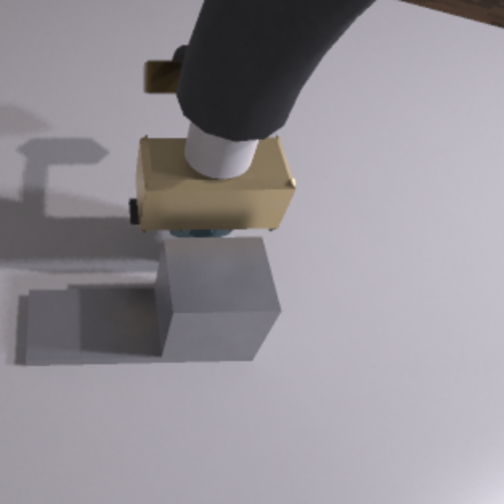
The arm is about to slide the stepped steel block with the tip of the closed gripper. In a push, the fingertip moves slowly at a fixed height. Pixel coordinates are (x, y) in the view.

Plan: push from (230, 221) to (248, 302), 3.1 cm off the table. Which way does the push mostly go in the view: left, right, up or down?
down

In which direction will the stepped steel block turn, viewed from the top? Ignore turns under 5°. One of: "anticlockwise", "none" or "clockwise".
clockwise
